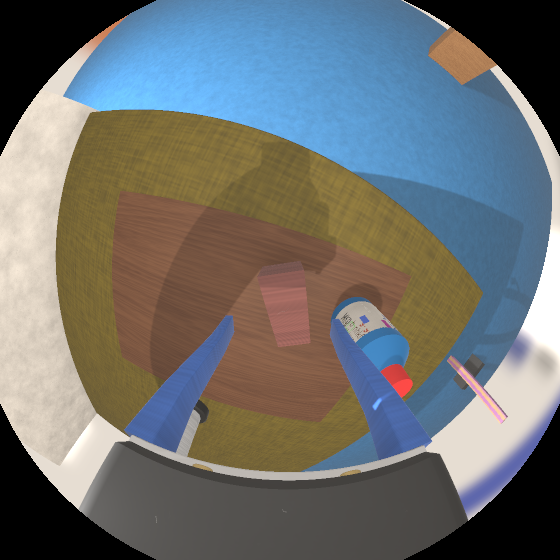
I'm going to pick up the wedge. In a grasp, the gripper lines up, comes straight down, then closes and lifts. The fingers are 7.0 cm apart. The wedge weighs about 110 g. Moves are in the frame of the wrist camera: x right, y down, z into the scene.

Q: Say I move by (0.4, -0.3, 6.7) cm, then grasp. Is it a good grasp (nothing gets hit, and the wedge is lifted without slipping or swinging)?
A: No.

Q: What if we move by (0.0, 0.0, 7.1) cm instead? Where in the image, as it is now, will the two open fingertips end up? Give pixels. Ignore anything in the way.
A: (249, 309) and (313, 311)

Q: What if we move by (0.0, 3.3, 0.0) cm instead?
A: (235, 365) and (328, 368)
